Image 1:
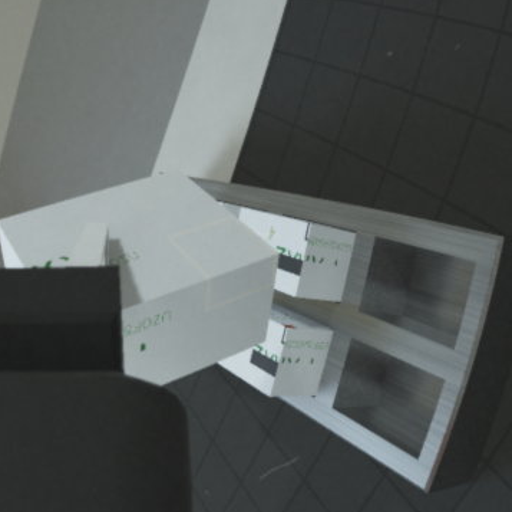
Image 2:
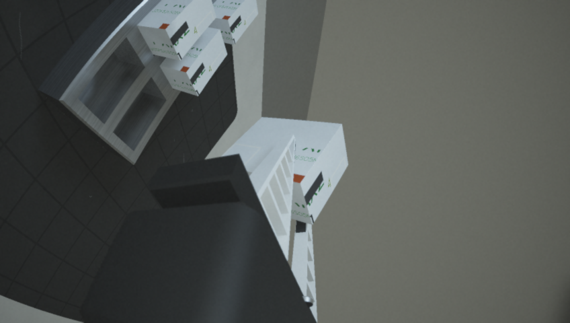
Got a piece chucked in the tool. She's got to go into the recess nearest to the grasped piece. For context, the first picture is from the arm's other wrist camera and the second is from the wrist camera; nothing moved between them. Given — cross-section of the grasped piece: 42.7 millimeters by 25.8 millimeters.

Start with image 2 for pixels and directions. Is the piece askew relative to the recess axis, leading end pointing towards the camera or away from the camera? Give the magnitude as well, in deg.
22° away
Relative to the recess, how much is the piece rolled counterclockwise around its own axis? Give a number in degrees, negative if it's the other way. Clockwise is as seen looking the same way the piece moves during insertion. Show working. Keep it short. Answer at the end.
Across its leading end, its midline runs from [223, 182] to [268, 135]
Matched to the recess, that would run from [230, 191] to [263, 126]
So it's rolled about 21° clockwise
=> -21
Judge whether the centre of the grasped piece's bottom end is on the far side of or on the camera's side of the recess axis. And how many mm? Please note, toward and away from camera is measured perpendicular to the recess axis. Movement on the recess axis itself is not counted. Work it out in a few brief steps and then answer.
Image 2: leading end at [247, 157], recess at [141, 114]
Image 1: leading end at [221, 251], recess at [413, 288]
Let g be the gap along the axis, d the offset away from image 2's camera, and s the offset downward in image 2
s ≈ 0.6 mm
In image 2 it looks 61.6 mm out along the axis: 0.75 g + 0.67 d = 61.6
In image 1 it looks -2.4 mm across the axis (down is positive): -0.98 d - 0.2 s = -2.4
Solving: g = 80.1 mm, d = 2.3 mm
=> 2.3 mm to the far side
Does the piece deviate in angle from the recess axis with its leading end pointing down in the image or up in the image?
down
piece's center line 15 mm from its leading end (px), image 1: [168, 268]
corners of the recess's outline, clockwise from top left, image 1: [375, 236], [476, 262], [454, 349], [358, 311]
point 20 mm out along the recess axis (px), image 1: [376, 283]
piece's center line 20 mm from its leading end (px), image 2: [276, 162]
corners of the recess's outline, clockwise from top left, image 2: [151, 76], [166, 100], [133, 151], [112, 132]
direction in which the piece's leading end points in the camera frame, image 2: [-0.81, -0.14, 0.56]
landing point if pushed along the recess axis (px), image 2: [143, 116]
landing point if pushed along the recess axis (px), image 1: [414, 281]
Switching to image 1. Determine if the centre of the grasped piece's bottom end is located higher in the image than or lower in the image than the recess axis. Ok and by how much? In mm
2.4 mm higher
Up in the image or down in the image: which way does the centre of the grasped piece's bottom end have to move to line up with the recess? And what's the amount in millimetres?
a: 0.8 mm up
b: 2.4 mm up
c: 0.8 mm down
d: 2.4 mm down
d
